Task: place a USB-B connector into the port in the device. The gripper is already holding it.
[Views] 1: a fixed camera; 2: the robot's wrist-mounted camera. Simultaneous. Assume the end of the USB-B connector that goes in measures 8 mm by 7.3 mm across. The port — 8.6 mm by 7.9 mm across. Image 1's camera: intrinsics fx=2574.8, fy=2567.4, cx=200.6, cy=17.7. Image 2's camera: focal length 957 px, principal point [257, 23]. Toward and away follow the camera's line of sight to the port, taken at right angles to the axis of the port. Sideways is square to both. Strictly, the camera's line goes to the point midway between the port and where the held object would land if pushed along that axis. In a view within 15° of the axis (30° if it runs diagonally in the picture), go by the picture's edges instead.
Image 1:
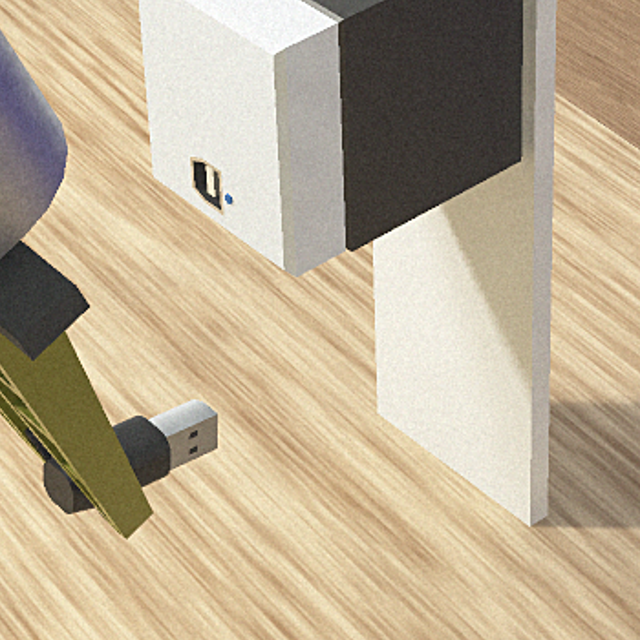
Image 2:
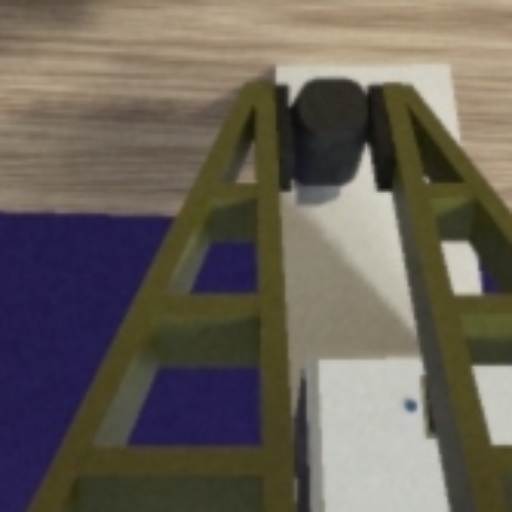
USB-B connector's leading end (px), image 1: [206, 420]
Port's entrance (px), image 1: [206, 182]
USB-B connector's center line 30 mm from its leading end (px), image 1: [70, 482]
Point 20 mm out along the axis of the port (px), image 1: [120, 226]
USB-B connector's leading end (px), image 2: [316, 182]
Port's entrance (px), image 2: [451, 406]
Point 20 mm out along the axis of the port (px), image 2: [473, 375]
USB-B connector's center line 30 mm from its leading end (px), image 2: [331, 112]
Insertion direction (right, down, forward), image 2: [0.00, 0.56, 0.83]
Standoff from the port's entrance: 20 mm
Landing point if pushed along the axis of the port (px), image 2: [310, 227]
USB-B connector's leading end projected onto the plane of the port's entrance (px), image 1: [290, 373]
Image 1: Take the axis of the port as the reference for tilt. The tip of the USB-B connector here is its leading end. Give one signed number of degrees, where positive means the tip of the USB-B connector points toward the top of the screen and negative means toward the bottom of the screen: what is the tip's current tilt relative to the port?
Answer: -4
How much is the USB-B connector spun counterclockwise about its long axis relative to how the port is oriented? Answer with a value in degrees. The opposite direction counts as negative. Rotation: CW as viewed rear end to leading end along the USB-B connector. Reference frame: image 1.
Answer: 0
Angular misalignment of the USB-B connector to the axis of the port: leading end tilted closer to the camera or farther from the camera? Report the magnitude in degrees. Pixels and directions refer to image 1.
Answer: Farther, 3°
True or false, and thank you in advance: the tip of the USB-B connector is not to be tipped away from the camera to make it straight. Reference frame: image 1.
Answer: True
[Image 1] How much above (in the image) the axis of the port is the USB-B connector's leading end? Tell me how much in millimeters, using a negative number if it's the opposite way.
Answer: -39
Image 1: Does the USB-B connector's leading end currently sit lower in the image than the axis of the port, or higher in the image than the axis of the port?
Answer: Lower
